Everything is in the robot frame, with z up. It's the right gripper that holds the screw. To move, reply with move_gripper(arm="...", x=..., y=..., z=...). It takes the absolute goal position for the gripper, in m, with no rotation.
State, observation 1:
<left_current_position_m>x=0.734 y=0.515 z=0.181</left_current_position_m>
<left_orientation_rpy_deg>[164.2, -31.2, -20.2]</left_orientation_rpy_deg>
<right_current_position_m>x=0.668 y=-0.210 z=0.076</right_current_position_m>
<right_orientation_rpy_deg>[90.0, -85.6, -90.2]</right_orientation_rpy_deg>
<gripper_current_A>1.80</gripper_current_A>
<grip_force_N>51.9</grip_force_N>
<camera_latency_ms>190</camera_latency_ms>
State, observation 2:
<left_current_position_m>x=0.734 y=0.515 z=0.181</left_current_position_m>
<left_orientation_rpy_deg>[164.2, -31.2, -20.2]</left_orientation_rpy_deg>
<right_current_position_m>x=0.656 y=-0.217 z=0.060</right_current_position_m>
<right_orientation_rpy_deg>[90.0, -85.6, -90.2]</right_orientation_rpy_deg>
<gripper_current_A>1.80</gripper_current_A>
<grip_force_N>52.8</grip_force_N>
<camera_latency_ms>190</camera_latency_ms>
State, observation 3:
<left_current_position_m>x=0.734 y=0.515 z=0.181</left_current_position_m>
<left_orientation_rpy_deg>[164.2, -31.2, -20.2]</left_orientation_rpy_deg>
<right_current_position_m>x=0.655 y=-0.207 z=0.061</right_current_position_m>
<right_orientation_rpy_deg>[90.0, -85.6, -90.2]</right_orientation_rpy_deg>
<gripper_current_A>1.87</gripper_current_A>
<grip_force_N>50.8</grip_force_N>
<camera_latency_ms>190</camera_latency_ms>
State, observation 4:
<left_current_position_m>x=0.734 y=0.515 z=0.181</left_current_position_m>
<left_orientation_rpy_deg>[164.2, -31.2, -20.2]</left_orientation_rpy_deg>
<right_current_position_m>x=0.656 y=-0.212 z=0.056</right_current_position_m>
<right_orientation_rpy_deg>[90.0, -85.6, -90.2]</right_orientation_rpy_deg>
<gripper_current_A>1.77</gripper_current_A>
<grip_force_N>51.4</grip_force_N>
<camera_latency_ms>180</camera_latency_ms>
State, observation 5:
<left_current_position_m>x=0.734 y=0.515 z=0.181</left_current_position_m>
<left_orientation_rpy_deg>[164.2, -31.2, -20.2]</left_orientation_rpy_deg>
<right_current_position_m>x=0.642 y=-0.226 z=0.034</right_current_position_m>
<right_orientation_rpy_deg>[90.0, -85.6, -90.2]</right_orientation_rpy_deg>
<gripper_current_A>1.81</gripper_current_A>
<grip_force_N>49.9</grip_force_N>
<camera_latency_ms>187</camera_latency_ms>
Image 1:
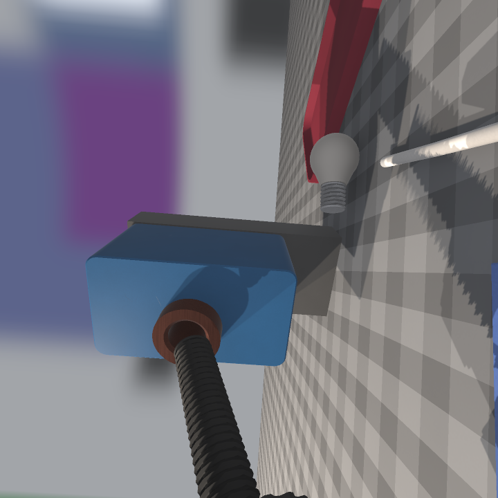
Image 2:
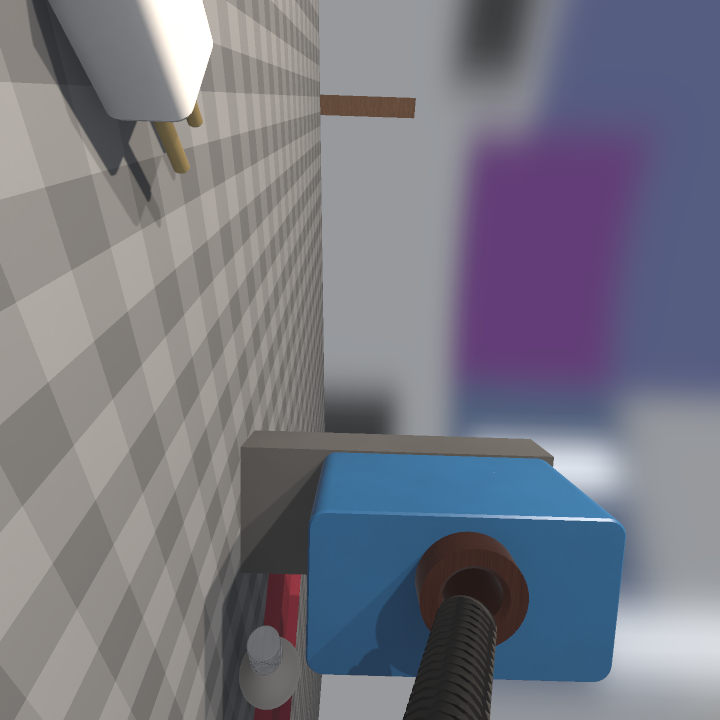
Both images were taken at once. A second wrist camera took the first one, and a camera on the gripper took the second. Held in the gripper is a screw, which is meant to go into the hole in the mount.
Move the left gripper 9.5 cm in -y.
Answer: move_gripper(arm="left", x=0.734, y=0.420, z=0.181)
